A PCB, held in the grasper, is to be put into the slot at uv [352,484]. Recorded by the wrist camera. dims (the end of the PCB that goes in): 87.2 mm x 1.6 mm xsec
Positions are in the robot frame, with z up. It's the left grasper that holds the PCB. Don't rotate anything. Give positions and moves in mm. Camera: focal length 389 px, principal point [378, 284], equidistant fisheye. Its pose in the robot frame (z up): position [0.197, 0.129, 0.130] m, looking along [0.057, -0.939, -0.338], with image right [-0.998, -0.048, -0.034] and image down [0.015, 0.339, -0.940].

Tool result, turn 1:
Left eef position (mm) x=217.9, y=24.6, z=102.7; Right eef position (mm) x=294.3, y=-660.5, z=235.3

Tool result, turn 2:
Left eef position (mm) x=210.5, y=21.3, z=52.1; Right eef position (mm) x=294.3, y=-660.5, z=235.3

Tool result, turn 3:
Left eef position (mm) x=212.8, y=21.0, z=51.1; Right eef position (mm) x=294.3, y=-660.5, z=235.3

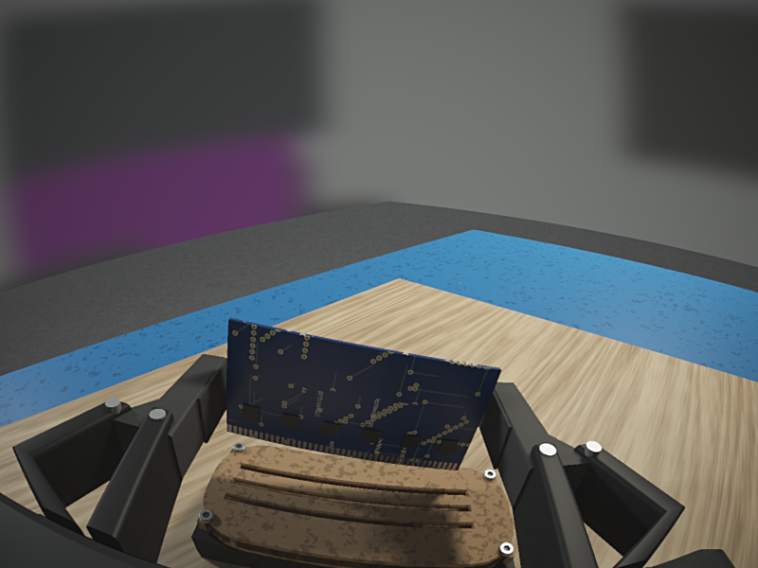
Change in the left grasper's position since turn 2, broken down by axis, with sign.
x=2.3, y=-0.3, z=-1.0
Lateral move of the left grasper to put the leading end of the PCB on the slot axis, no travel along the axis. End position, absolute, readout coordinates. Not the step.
x=208.6, y=25.0, z=50.5
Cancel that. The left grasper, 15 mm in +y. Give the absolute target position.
x=212.8, y=36.0, z=51.1
